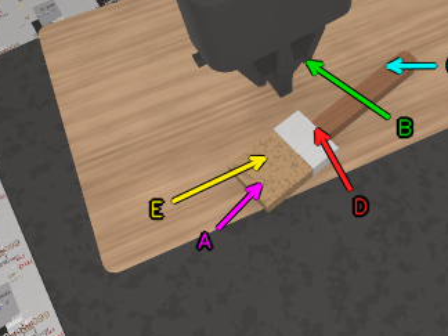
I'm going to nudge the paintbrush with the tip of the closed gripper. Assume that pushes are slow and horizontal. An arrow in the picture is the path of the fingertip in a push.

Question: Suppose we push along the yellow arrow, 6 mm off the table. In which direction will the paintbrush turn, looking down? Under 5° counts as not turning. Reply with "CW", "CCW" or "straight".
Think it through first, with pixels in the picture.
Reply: The push goes from (173, 201) to (263, 158).
In the picture, it goes mostly right.
The center of mass is at (318, 132).
The push's line passes through the center of mass.
Pushing right, through the center of mass, slides it with almost no turn.
Answer: straight
